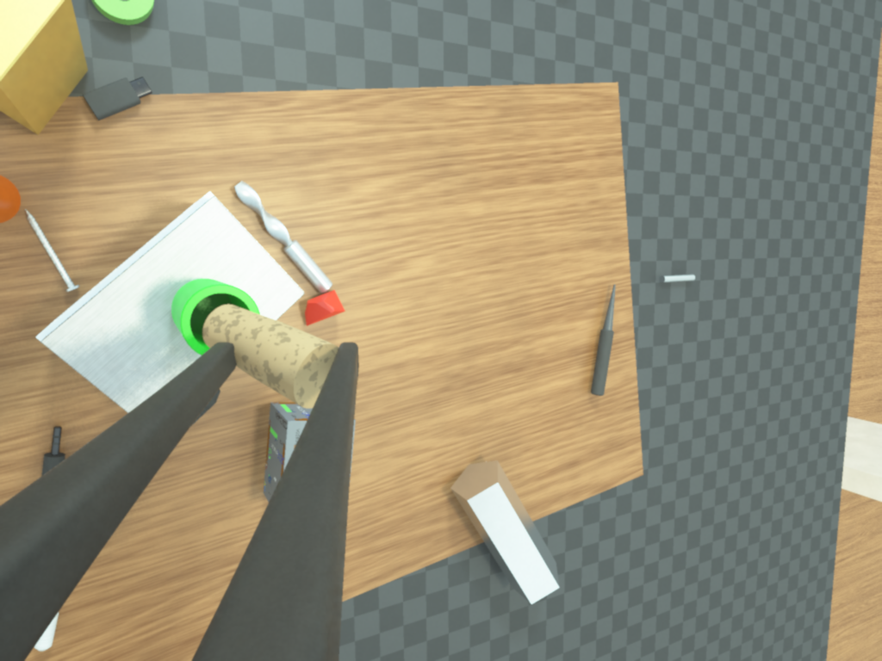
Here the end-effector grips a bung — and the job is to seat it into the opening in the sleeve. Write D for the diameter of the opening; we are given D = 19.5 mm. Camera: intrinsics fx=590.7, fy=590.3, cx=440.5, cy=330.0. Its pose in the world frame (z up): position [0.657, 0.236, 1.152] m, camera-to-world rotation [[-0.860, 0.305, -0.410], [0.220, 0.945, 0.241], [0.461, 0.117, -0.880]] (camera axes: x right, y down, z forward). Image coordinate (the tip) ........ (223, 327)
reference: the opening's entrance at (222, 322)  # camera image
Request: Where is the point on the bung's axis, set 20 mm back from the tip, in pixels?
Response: (265, 348)
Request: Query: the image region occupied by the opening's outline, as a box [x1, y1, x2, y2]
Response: [190, 293, 252, 351]
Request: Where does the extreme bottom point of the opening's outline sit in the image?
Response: (223, 351)
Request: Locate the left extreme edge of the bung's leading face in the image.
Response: (202, 333)
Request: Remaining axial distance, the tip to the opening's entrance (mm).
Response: Can't tell exactly when looking along the axis: about 0 to 16 mm. A side view would settle it.
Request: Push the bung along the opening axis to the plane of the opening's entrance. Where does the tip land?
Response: (222, 325)
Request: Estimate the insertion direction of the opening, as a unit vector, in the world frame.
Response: [0.00, 0.00, -1.00]
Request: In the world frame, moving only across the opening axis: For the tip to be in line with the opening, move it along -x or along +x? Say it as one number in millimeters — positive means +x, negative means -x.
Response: -0.3
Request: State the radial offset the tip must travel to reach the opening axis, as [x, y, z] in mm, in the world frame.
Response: [-0.3, -1.0, 0.0]
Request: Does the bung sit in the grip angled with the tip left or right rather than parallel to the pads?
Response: left
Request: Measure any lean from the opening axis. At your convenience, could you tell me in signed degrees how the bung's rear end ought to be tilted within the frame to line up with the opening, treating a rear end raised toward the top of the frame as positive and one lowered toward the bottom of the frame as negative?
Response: +15°
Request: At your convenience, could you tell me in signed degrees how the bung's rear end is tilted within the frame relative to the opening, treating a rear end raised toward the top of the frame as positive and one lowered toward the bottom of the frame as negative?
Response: -15°
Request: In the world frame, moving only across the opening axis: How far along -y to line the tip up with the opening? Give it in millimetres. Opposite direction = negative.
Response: 1.0
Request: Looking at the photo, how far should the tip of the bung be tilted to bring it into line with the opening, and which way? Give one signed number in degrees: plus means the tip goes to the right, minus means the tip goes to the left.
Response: 29°
